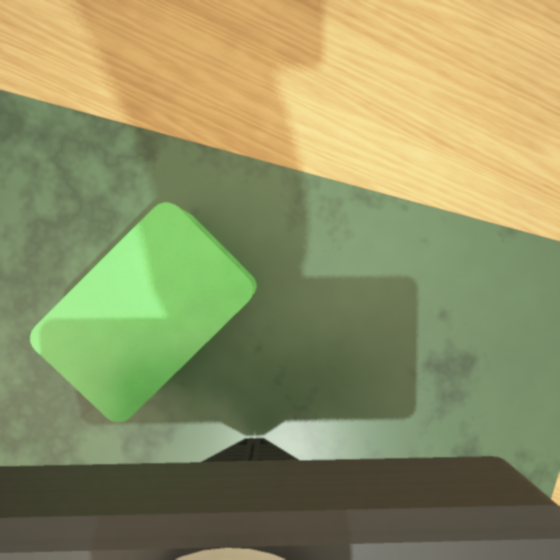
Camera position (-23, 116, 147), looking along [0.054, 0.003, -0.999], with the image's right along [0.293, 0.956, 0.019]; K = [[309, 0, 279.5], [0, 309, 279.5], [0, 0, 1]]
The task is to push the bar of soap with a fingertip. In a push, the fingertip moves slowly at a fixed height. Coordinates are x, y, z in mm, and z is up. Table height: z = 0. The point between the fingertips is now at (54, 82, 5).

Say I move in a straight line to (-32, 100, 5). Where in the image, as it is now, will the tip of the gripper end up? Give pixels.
(235, 257)

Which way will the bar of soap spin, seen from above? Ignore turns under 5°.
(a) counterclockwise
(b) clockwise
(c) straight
a
